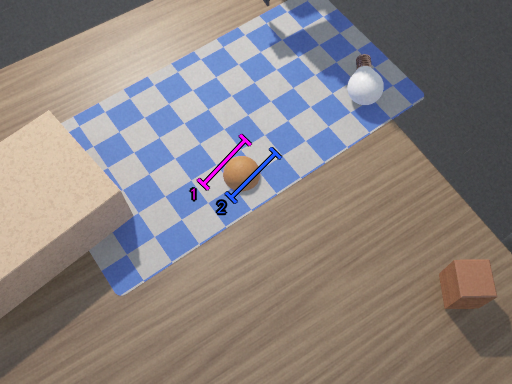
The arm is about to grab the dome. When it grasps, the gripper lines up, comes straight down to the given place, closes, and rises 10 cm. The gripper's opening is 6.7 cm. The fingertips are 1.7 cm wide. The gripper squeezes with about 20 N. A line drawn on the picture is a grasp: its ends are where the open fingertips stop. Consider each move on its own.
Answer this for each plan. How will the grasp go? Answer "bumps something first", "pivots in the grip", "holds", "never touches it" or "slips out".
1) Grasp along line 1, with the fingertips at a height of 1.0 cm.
slips out
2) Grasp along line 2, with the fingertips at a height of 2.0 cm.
never touches it
